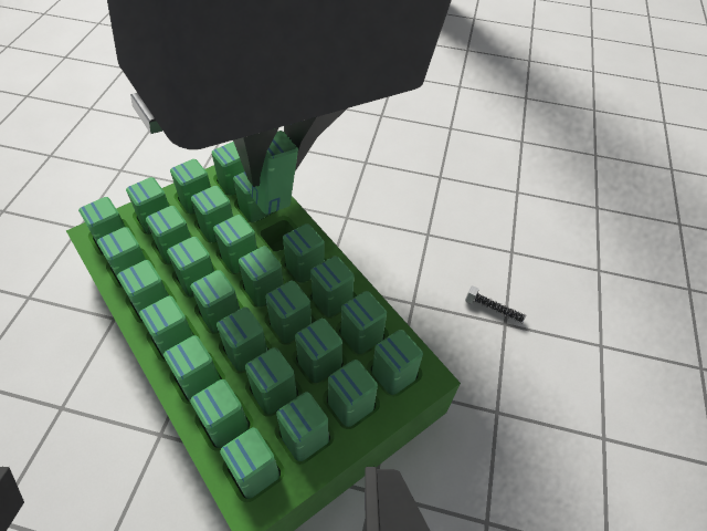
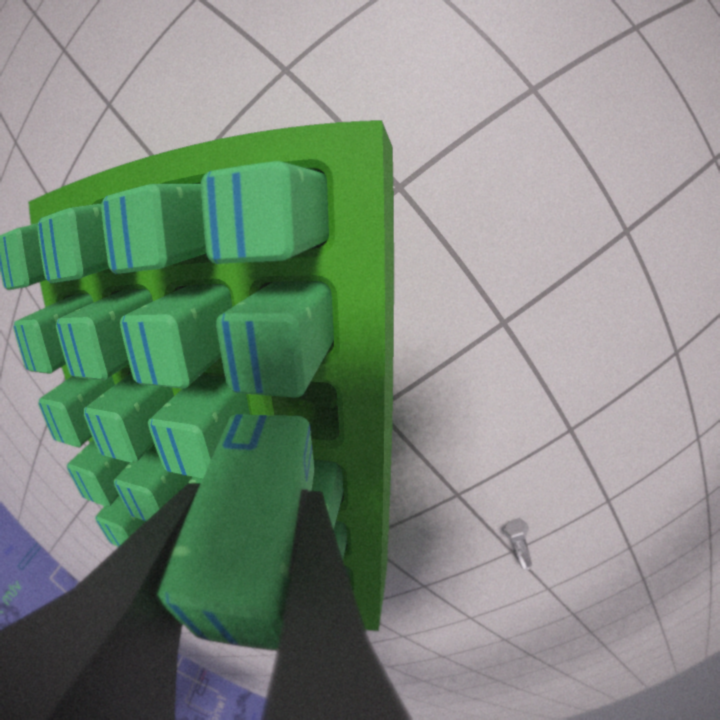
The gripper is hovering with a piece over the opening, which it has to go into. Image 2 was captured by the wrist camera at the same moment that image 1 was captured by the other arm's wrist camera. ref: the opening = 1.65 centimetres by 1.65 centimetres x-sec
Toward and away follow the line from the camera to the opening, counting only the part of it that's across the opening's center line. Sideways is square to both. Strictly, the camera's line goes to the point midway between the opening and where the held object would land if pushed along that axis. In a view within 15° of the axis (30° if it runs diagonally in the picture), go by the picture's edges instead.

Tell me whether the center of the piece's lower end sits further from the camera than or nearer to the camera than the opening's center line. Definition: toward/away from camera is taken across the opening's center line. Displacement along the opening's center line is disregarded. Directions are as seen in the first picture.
further
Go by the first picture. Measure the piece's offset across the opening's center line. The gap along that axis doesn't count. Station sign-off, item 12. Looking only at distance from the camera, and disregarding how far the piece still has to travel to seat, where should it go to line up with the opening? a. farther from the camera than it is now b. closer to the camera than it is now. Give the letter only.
b
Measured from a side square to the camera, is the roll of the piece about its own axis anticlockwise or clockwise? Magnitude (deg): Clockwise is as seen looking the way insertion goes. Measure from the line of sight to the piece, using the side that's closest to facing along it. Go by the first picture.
34 degrees anticlockwise
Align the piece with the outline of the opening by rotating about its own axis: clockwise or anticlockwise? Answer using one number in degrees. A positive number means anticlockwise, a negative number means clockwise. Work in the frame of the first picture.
2
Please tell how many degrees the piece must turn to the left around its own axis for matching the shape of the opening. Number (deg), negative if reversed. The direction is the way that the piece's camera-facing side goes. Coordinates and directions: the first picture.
-2
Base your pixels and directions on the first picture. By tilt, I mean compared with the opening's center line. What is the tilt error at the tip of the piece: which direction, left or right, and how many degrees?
Left, 9°
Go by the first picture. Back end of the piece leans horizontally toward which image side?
Right
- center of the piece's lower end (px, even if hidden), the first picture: [270, 201]
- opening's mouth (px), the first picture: [279, 233]
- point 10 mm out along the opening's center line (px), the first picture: [278, 220]
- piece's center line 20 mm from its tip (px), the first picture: [273, 171]
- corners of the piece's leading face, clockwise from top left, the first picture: [252, 196], [275, 188], [289, 206], [265, 214]
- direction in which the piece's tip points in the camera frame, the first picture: [-0.19, 0.59, 0.78]
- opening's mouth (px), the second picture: [303, 414]
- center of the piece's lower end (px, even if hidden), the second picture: [273, 443]
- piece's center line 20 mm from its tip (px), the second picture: [250, 529]
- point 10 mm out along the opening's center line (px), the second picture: [290, 439]
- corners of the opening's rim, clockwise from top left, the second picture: [266, 382], [334, 386], [338, 445], [275, 439]
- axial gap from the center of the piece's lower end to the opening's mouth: 19.3 mm
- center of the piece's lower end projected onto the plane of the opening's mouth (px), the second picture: [301, 394]
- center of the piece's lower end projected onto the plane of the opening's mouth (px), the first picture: [274, 226]
